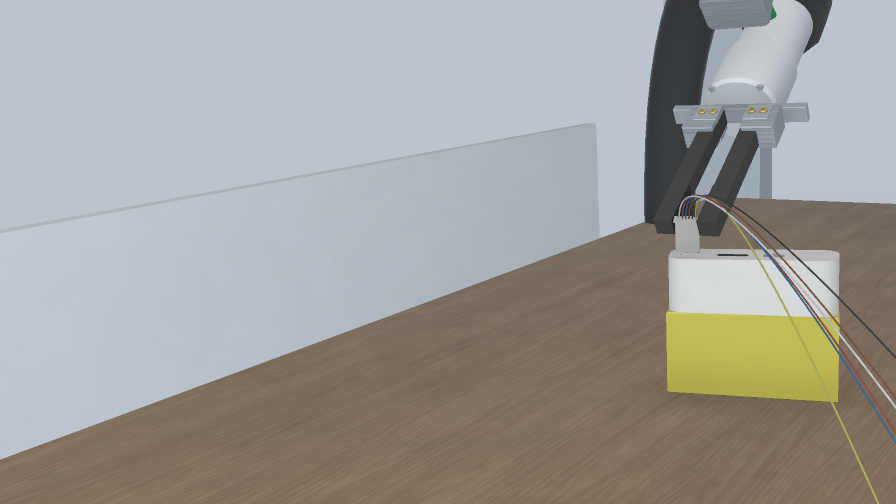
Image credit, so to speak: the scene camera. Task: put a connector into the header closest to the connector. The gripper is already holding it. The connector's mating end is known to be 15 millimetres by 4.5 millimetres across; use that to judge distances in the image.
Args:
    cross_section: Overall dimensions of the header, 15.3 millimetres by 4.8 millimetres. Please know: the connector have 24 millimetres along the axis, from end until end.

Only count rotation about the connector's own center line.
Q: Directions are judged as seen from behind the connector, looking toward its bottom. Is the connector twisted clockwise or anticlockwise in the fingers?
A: anticlockwise

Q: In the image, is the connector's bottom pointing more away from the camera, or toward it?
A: away
